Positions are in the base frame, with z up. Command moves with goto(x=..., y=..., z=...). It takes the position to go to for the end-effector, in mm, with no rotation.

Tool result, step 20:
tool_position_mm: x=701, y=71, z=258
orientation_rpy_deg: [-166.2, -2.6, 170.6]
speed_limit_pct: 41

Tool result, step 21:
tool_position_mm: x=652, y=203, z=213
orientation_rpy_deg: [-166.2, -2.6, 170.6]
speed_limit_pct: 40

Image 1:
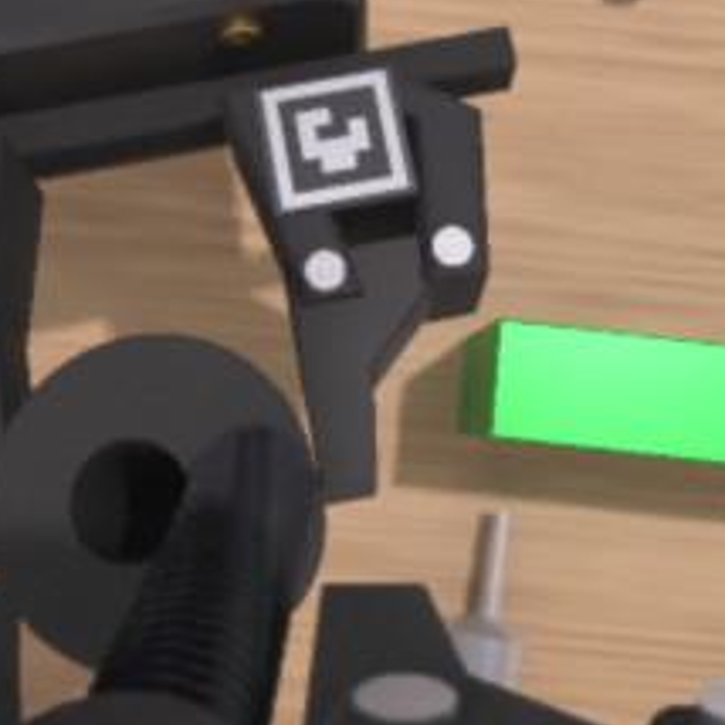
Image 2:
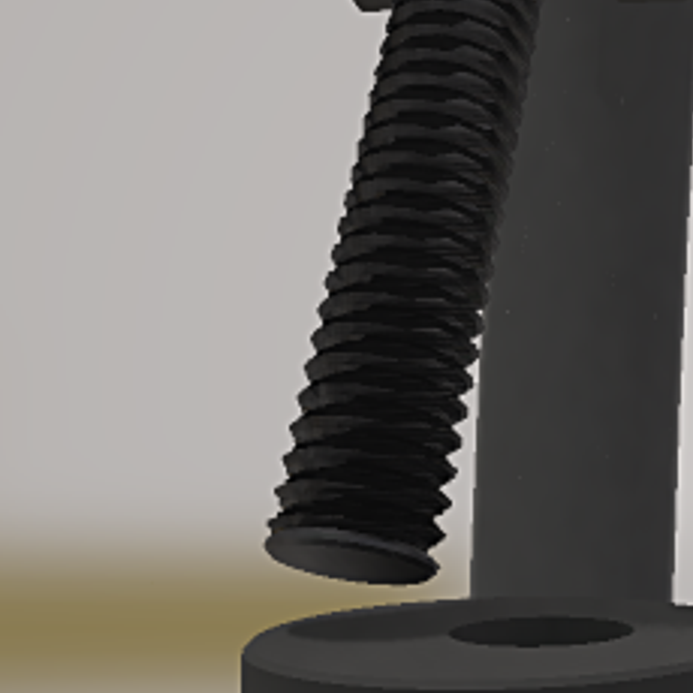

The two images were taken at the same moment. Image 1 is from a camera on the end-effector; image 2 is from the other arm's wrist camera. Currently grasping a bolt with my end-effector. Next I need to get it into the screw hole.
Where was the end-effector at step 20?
x=701, y=71, z=258
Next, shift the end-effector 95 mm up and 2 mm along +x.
goto(x=654, y=203, z=308)
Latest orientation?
[-166.2, -2.6, 170.6]
